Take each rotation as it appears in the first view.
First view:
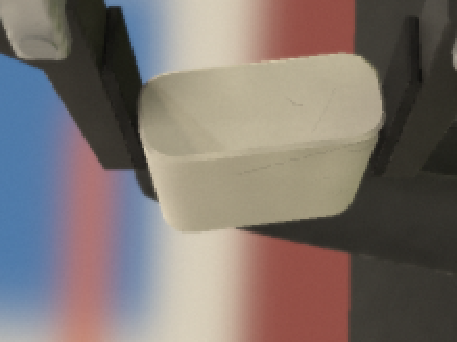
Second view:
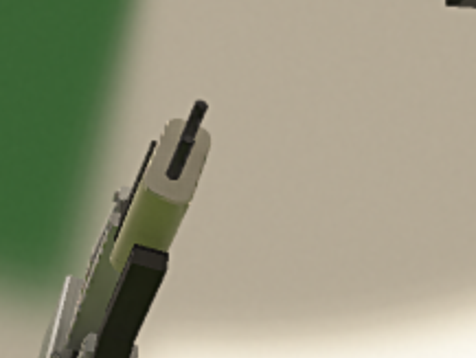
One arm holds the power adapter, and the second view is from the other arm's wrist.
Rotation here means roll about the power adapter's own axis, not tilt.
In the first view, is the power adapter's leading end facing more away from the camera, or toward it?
Away
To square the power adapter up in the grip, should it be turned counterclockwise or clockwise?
Clockwise
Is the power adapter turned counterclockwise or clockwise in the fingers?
Counterclockwise
